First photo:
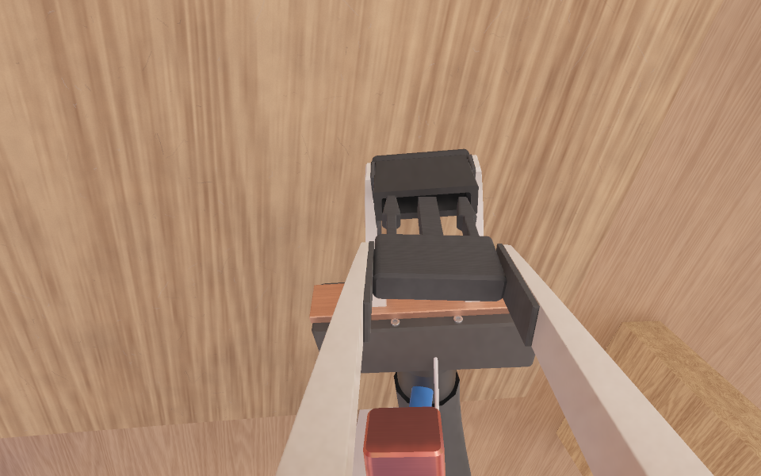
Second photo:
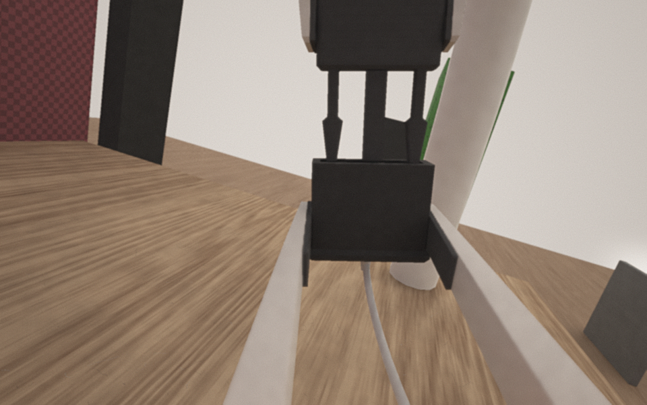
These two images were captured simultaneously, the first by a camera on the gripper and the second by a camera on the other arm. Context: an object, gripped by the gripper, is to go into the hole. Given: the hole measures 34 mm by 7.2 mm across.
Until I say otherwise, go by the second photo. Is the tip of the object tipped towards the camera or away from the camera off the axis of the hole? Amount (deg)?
0°

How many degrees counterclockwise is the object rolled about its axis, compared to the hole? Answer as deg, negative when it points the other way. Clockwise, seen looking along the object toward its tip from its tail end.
-6

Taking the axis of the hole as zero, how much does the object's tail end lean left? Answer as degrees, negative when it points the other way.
0

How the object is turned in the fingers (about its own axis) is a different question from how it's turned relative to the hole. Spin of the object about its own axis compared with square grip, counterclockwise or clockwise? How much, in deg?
0°
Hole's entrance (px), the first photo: [425, 203]
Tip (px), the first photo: [426, 203]
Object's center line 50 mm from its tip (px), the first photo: [439, 289]
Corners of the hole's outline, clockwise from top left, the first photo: [380, 198], [471, 192], [470, 208], [382, 214]
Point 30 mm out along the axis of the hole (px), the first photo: [432, 248]
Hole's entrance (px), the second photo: [371, 161]
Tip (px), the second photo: [371, 160]
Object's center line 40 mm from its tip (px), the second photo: [378, 29]
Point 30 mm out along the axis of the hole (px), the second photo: [376, 65]
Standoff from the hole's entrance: 0.02 cm
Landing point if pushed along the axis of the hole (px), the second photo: [371, 161]
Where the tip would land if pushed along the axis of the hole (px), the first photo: [426, 203]
